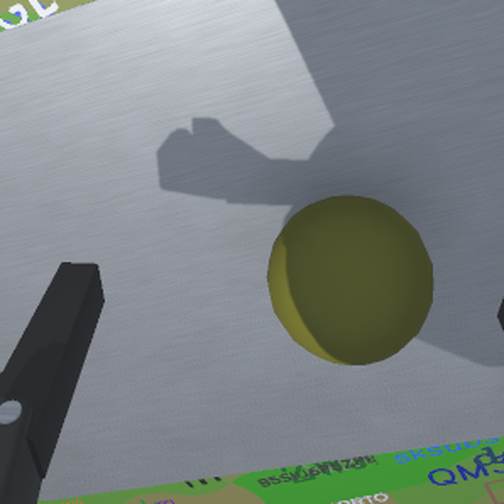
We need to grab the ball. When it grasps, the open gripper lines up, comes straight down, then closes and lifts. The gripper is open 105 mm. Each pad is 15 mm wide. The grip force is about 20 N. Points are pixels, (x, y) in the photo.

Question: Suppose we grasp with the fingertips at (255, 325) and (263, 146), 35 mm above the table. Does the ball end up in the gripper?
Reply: No
